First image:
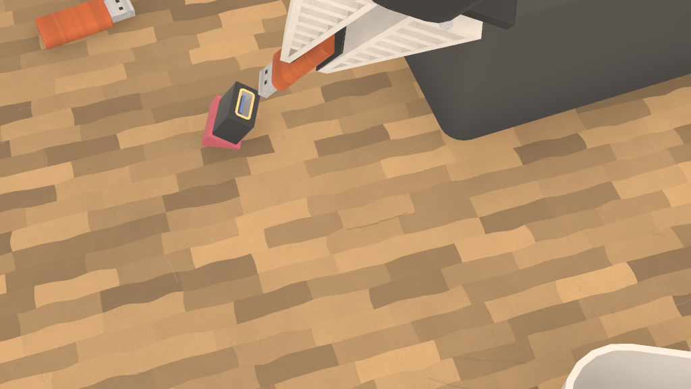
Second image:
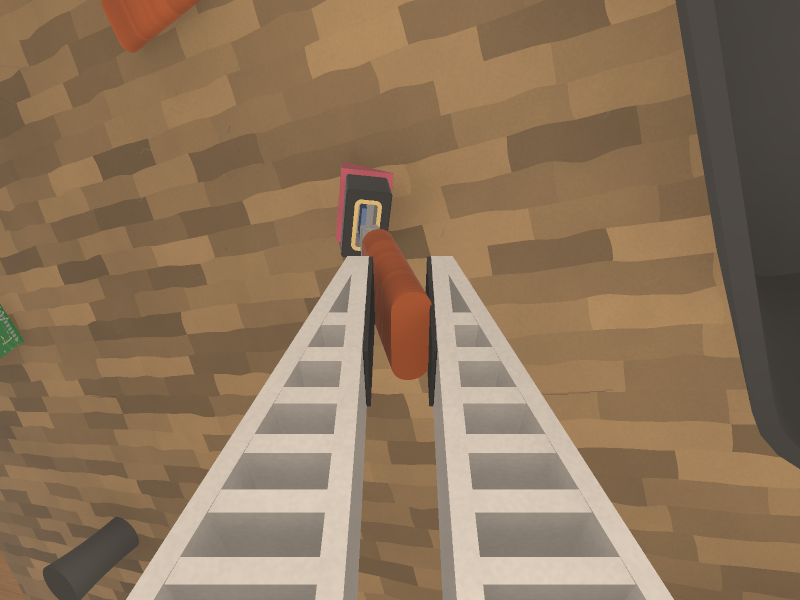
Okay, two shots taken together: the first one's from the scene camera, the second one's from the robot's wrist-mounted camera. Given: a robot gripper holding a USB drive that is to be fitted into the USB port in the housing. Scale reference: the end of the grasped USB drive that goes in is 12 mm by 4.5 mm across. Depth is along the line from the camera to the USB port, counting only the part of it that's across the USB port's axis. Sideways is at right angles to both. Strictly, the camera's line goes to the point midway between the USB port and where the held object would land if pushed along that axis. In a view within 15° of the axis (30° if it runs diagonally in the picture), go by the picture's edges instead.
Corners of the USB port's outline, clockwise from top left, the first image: (242, 90), (252, 94), (248, 117), (237, 113)
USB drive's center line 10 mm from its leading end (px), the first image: (276, 74)
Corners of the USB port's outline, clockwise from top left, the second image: (359, 203), (378, 205), (373, 248), (354, 246)

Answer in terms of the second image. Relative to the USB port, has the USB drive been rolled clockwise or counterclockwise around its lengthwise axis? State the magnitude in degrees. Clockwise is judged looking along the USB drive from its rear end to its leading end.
7° counterclockwise
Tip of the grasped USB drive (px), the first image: (262, 84)
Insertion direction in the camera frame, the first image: [-0.52, 0.40, 0.75]
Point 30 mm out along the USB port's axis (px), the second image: (371, 267)

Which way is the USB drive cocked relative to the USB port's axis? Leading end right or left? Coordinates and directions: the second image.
Left

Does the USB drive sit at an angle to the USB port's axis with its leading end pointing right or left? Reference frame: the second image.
Left

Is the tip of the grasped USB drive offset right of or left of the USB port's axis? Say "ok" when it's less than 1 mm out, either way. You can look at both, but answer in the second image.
ok
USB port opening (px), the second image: (366, 226)
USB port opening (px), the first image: (245, 103)
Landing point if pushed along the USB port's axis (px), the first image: (245, 103)
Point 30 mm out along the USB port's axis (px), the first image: (276, 69)

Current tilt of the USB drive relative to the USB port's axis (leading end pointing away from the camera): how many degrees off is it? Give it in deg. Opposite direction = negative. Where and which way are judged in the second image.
-1

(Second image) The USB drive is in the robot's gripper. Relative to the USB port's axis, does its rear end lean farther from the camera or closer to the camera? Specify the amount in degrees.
1° farther
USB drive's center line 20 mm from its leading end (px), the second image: (384, 279)
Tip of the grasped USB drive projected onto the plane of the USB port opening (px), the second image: (366, 225)
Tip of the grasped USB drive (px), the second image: (369, 247)
